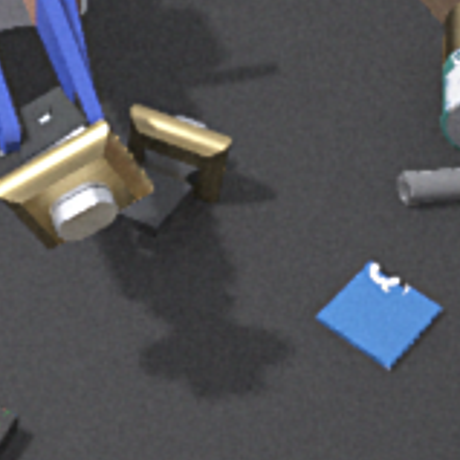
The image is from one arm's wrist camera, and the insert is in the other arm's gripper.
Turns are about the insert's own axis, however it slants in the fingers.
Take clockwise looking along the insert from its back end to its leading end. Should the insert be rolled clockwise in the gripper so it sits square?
No

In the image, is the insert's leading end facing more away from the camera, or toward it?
Toward
